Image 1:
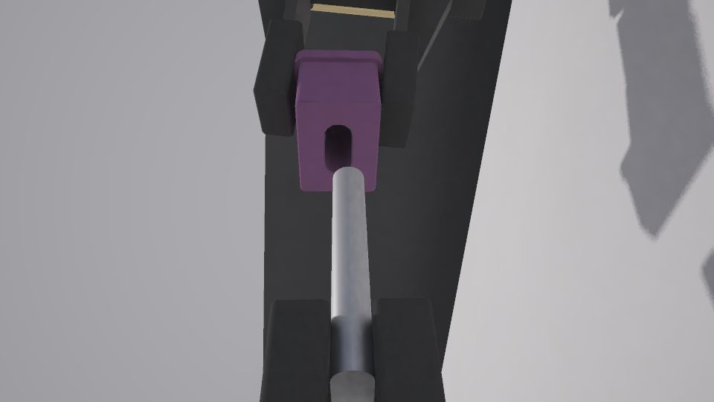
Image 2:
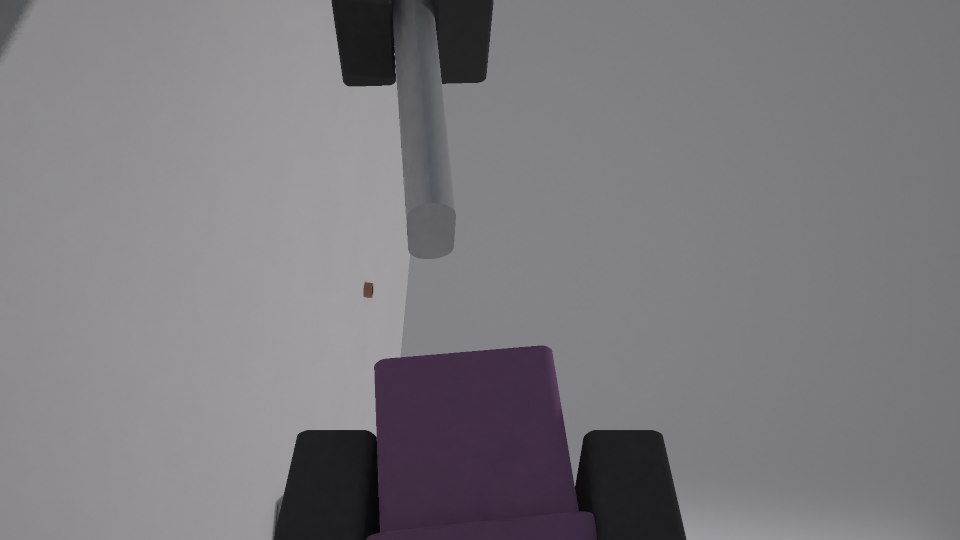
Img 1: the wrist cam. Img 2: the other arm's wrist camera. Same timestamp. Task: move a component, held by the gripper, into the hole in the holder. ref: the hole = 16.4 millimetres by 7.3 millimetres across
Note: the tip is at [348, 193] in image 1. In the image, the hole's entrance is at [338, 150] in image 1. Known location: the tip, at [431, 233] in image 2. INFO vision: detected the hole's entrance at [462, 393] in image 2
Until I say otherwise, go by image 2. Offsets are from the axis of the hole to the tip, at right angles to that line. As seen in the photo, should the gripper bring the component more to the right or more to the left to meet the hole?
It should bring it more to the right.
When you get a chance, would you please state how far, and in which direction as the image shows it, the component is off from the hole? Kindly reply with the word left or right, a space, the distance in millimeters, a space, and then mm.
left 2.3 mm
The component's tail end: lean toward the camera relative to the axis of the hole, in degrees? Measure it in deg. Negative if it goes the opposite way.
1.2
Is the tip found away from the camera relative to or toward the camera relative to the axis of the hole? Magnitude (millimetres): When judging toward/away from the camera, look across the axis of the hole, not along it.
toward, 5.5 mm
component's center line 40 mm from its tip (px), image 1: [351, 346]
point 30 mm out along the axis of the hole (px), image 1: [337, 231]
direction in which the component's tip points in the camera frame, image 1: [-0.03, -0.67, 0.74]
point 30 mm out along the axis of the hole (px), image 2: [444, 213]
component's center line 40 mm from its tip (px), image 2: [414, 35]
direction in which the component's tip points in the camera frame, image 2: [0.11, 0.88, -0.46]
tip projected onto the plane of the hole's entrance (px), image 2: [443, 381]
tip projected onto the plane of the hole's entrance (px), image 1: [347, 134]
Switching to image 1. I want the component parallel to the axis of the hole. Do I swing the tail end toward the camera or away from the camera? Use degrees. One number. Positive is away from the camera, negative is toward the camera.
1.2
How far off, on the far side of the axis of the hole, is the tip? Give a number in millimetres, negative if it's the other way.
-5.4
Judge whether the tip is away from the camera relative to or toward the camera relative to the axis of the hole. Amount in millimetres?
toward, 5.4 mm
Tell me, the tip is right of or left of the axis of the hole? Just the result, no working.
right
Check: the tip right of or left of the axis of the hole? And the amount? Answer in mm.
right, 2.6 mm
